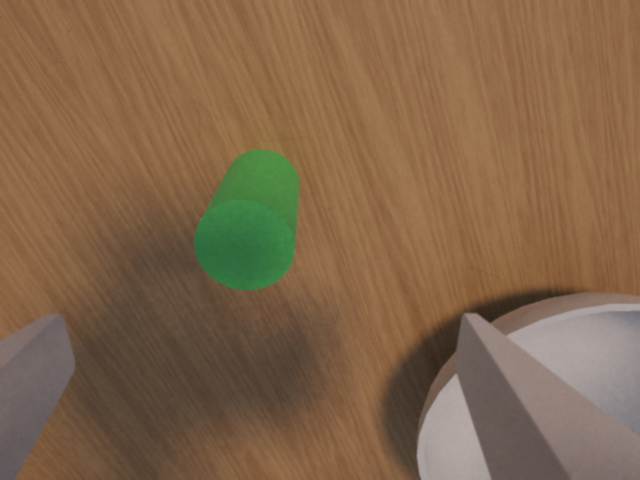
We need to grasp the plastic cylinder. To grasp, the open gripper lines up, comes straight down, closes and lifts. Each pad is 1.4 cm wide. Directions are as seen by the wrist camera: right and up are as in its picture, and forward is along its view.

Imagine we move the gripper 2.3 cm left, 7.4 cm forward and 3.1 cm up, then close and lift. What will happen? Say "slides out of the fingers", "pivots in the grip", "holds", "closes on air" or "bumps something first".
holds

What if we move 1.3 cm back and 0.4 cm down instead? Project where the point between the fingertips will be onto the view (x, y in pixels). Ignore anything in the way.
(257, 375)

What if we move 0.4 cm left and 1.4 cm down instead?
(244, 404)

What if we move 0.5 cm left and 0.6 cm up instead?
(240, 312)

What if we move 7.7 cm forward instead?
(288, 296)
